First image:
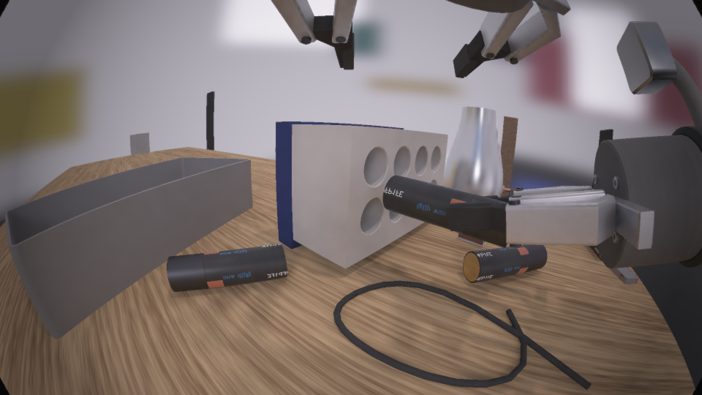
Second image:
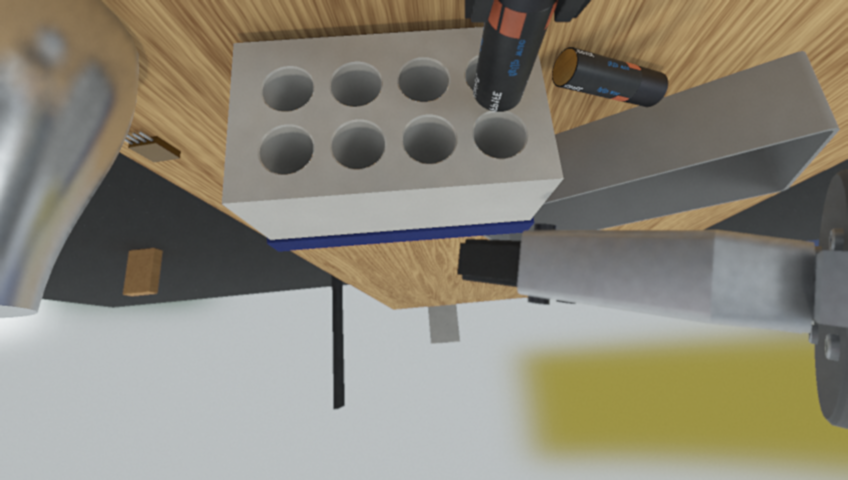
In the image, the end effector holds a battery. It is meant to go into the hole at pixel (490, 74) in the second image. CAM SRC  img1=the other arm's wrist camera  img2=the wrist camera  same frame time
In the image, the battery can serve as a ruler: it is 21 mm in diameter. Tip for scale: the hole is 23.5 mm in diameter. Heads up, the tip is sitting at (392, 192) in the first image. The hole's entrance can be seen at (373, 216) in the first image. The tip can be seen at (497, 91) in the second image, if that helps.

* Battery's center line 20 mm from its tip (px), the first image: (423, 201)
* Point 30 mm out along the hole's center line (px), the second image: (503, 20)
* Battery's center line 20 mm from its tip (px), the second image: (507, 55)
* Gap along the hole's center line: 11.4 mm
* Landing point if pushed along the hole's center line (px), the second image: (492, 108)
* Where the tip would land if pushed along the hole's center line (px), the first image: (376, 188)

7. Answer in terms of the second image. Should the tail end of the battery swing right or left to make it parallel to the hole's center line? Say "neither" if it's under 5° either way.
neither

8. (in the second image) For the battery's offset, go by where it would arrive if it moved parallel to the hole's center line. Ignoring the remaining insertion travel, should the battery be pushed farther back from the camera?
Yes.

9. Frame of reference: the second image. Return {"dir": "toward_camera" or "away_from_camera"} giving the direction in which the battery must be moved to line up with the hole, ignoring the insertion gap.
{"dir": "away_from_camera"}

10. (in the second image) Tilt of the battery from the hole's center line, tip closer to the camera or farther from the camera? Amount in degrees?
1.0° closer

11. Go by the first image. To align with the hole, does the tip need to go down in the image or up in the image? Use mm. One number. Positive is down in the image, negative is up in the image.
17.2

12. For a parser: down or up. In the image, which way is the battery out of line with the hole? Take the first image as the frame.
up

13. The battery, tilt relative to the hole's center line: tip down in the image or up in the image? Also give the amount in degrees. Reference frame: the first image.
1.0° up
